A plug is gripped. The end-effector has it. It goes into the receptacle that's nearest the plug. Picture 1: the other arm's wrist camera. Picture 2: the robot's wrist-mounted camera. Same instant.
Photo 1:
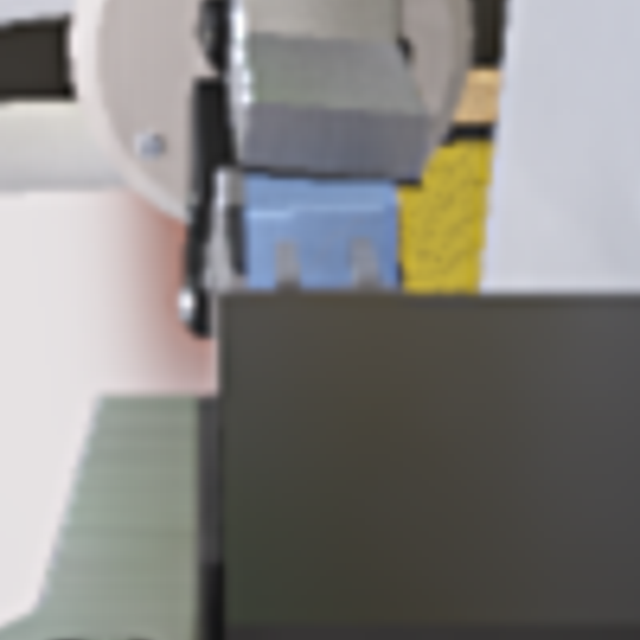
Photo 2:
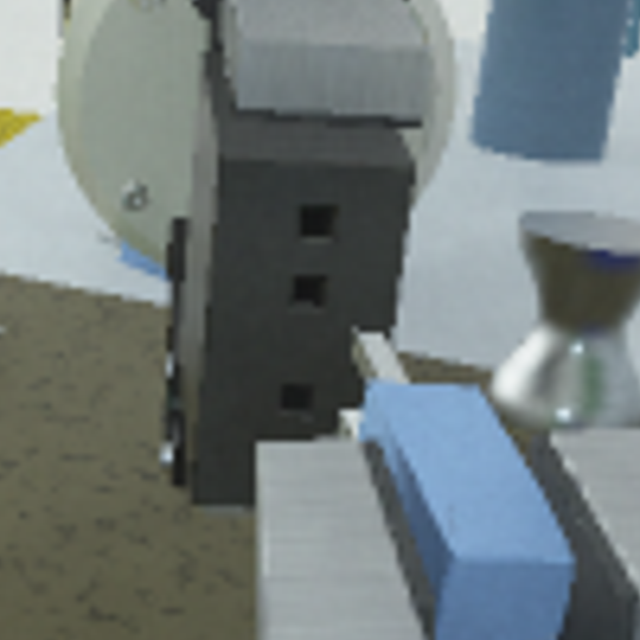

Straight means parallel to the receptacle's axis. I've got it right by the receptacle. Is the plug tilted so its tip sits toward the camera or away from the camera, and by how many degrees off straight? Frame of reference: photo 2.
Tip toward the camera, 4°
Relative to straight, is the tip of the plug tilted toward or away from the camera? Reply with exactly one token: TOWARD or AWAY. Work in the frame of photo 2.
TOWARD
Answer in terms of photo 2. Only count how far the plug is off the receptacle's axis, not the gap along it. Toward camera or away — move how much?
1.3 mm toward the camera.
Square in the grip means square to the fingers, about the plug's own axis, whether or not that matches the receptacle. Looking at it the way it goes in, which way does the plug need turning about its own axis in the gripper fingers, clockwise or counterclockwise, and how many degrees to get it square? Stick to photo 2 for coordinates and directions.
8° counterclockwise
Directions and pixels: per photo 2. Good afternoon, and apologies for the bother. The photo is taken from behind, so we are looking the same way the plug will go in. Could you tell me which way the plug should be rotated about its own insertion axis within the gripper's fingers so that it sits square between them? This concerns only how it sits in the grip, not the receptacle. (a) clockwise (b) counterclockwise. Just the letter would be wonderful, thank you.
b
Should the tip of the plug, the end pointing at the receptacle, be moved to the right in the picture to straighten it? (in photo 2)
Yes
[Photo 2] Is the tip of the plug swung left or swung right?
It's swung left.
